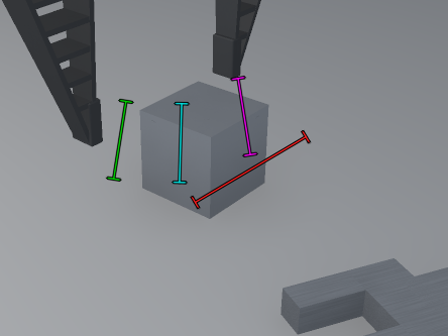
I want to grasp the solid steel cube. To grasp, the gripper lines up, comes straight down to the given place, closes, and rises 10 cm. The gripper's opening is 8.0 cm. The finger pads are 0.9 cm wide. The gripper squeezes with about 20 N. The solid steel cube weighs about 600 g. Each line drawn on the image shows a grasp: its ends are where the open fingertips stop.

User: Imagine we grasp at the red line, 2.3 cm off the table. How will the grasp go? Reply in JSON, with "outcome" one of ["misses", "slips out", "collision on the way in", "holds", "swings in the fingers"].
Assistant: {"outcome": "misses"}
